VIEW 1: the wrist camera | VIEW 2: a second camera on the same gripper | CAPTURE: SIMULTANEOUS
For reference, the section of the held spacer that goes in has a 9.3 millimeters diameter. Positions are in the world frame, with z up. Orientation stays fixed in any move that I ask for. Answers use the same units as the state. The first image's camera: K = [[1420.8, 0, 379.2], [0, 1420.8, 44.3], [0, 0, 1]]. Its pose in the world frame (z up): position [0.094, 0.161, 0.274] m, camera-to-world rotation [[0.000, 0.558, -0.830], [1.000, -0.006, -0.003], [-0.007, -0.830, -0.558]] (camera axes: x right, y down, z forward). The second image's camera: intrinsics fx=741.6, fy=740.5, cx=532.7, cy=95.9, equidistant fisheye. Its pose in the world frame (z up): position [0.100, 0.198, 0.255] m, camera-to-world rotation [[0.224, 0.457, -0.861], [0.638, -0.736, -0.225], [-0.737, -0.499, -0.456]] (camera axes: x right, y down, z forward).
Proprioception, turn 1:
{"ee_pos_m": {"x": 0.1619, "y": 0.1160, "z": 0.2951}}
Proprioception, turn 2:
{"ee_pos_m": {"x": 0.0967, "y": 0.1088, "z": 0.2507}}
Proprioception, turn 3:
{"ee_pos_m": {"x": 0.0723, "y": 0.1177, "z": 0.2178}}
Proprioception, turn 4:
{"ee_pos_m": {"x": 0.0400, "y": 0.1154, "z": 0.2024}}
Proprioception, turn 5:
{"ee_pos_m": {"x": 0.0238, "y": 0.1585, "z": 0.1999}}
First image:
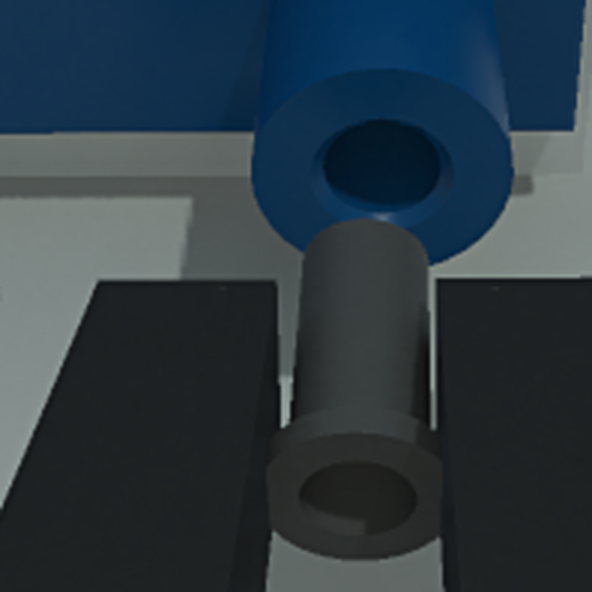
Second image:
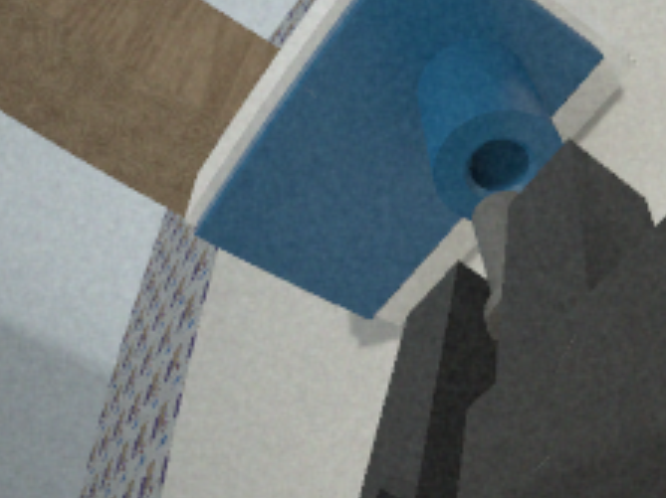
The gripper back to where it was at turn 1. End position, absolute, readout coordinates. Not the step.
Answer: {"x": 0.1619, "y": 0.1160, "z": 0.2951}
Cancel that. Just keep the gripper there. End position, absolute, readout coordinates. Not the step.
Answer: {"x": 0.0238, "y": 0.1585, "z": 0.1999}
